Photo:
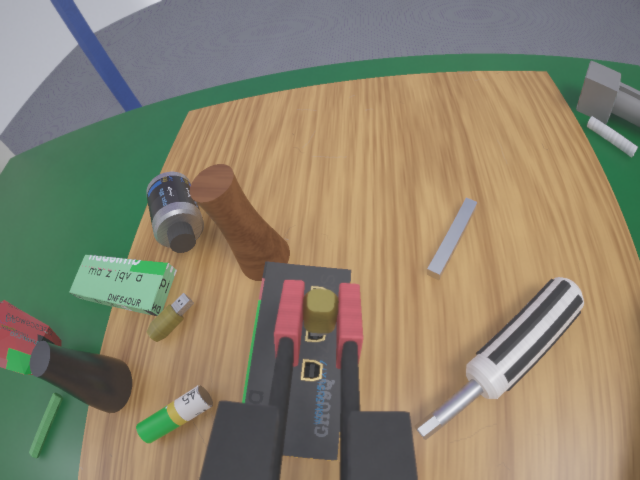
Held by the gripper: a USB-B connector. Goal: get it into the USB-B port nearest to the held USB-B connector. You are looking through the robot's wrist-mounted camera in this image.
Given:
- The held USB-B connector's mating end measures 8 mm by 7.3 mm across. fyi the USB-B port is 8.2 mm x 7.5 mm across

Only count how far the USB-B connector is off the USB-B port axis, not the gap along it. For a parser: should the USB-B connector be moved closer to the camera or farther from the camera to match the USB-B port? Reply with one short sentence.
It should be moved farther from the camera.
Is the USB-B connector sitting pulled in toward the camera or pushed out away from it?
Pulled in toward the camera, 3.5 mm.
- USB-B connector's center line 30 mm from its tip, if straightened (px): (321, 303)
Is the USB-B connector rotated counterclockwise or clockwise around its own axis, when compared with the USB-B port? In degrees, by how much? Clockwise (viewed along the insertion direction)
counterclockwise, 2.1 degrees
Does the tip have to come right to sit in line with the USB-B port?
no
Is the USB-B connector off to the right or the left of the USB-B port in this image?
The right
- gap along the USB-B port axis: 19.7 mm
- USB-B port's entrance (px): (315, 332)
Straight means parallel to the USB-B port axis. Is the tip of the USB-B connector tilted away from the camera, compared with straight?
Yes
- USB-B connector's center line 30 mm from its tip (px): (320, 306)
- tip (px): (319, 327)
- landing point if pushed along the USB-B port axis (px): (318, 339)
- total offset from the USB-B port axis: 3.7 mm
